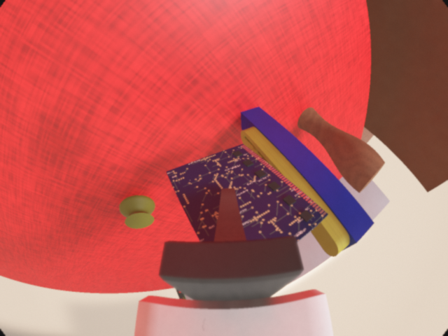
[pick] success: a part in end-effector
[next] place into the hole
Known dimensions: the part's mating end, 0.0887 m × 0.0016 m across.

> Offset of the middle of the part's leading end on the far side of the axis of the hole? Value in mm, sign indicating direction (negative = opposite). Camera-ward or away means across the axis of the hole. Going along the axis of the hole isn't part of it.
-22.4
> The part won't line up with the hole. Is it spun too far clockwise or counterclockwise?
It's spun 8° too far counterclockwise.
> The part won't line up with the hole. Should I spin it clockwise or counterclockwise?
Spin it 8° clockwise.
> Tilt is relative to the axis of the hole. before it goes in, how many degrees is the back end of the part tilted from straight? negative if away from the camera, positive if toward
+10°
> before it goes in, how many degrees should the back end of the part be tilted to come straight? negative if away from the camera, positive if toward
-10°
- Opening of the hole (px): [270, 166]
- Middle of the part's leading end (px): [279, 173]
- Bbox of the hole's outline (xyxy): [244, 135, 303, 207]
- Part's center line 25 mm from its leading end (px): [250, 187]
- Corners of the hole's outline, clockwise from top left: [244, 135], [303, 206], [302, 207], [244, 137]
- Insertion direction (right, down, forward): [0.90, -0.38, 0.19]
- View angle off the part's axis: 53°
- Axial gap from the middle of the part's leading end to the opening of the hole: 6.3 mm
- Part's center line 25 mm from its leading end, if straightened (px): [248, 188]
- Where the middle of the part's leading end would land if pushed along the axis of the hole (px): [286, 169]
